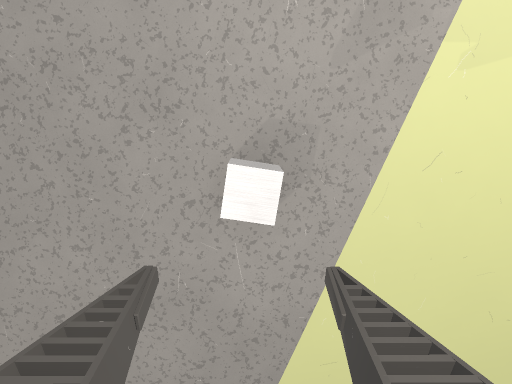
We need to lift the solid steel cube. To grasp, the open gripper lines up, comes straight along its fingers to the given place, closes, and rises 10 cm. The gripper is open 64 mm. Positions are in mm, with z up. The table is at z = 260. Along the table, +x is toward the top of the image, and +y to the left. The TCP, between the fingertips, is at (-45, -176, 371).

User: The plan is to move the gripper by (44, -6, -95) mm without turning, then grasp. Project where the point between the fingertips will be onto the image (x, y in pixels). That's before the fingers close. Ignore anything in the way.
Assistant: (255, 143)

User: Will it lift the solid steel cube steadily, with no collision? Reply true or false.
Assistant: false

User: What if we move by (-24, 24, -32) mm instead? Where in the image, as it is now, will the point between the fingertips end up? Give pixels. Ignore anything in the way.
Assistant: (196, 290)

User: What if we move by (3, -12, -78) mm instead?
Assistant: (264, 212)

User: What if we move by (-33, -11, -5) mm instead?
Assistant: (269, 340)

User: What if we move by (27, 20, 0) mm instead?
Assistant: (186, 204)

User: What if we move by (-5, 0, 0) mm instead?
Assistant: (242, 285)

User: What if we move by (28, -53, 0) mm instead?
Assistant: (384, 202)

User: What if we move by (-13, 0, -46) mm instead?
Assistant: (244, 257)

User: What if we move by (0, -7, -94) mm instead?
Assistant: (255, 211)
